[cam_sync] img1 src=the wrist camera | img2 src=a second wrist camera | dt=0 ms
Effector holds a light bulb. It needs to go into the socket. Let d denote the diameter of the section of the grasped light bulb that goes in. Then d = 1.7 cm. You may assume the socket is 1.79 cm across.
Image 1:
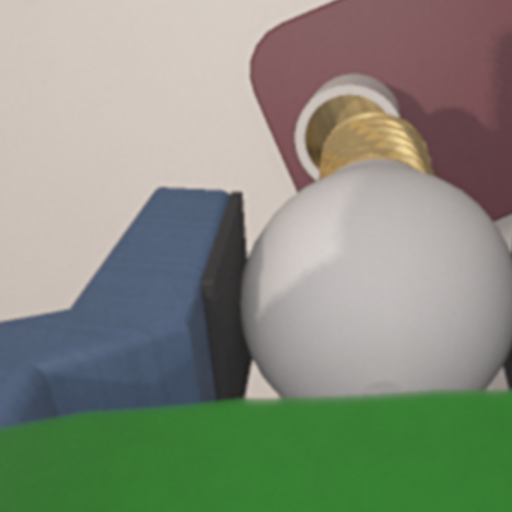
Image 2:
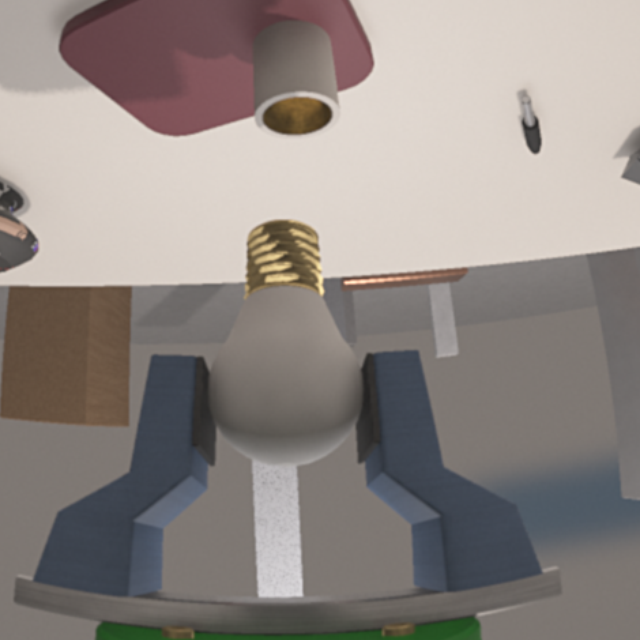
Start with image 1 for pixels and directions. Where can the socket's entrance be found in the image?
[349, 139]
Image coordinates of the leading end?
[374, 159]
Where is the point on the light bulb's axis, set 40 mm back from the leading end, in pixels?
[380, 324]
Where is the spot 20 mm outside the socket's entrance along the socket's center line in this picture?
[344, 160]
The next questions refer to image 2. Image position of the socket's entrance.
[297, 117]
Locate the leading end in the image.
[282, 238]
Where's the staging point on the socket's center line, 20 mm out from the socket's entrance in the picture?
[303, 189]
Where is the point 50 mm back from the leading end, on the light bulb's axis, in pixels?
[286, 460]
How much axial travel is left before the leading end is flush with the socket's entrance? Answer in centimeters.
3.1 cm
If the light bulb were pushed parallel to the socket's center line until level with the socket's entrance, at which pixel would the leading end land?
[276, 123]
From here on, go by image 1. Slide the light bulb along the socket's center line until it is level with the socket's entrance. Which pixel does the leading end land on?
[376, 126]
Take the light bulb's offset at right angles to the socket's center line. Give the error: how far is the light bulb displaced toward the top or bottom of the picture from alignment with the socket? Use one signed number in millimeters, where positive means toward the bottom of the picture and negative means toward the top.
-3 mm
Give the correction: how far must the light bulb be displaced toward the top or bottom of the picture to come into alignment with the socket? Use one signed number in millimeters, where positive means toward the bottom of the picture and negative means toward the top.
+3 mm
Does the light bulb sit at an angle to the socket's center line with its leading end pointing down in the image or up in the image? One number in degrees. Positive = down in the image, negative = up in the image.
-14
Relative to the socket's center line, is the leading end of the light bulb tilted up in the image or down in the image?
up
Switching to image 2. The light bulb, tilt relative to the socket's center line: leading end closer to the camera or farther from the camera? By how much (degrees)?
farther, 14°
